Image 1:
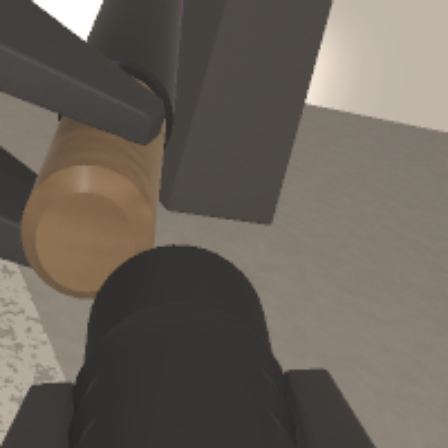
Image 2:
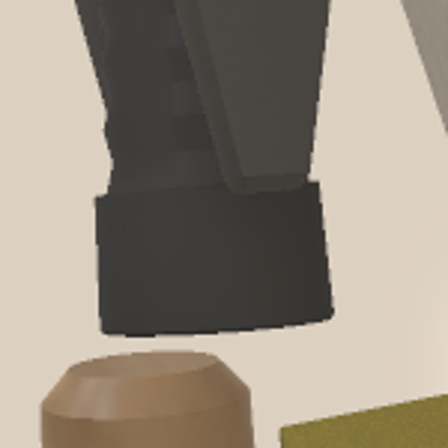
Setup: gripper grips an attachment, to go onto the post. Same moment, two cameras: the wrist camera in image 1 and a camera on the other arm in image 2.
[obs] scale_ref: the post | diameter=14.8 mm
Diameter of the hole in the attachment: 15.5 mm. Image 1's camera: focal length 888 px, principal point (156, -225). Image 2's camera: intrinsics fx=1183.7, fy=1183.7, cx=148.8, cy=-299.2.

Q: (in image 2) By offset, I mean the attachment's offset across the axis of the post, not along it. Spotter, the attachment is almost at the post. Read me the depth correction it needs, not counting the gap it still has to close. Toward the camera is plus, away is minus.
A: +12 mm

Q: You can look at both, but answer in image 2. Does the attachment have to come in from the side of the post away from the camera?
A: Yes

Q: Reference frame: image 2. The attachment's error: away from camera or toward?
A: Away from the camera.

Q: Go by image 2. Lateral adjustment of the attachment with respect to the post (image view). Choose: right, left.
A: Left

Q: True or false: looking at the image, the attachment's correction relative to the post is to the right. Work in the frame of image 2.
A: False

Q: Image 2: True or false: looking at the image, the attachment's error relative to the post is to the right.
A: True

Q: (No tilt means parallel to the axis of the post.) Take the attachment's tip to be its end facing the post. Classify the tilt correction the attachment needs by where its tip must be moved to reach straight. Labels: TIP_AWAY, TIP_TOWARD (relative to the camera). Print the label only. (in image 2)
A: TIP_AWAY

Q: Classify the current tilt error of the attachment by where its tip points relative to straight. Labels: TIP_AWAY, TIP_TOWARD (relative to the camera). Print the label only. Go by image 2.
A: TIP_TOWARD

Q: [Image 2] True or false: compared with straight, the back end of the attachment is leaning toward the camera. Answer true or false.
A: false
